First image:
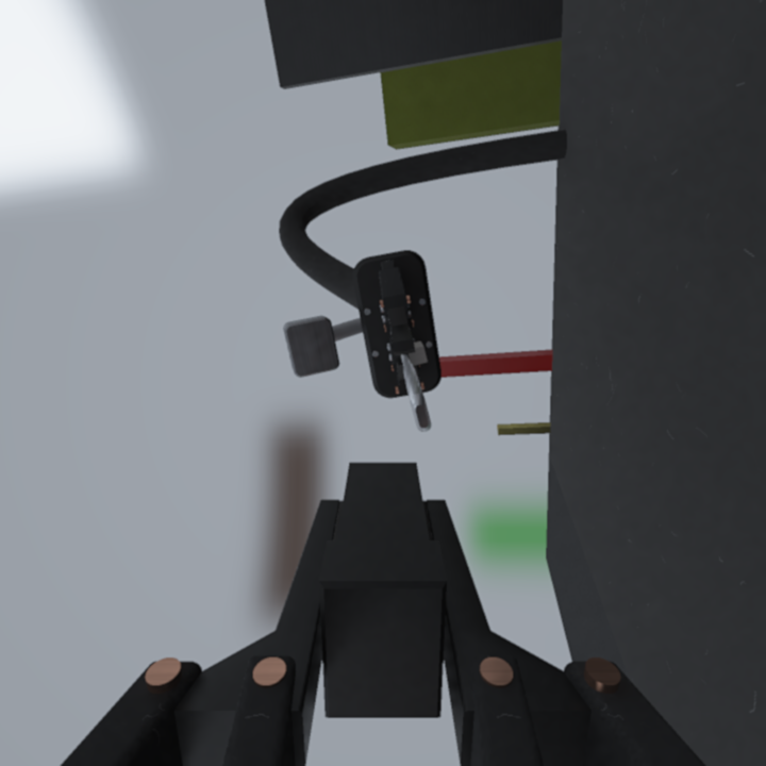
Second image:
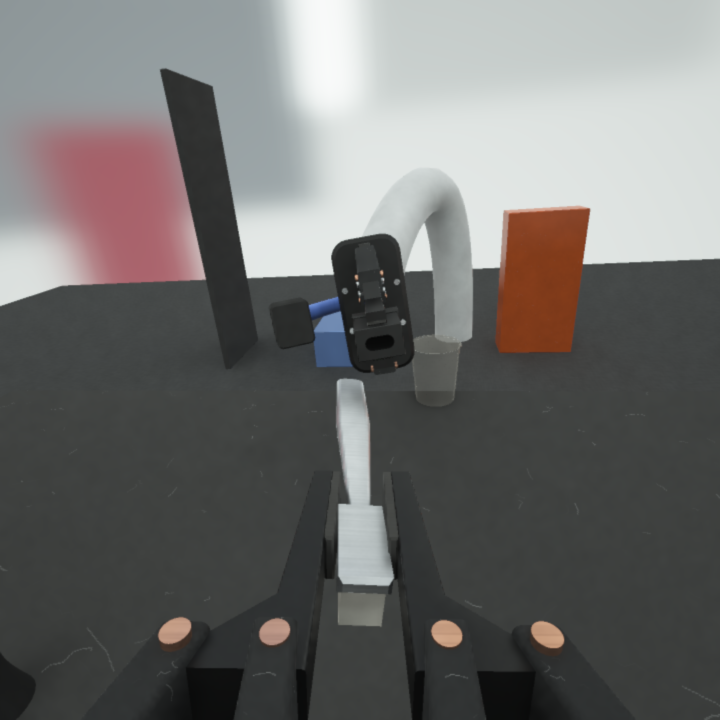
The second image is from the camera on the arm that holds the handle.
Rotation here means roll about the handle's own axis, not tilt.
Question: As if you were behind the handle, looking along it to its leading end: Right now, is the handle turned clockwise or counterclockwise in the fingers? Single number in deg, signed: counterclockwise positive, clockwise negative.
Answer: -5

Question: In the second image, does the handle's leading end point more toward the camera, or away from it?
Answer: Away

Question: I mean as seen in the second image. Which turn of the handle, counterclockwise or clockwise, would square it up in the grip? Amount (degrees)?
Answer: Counterclockwise, 5°
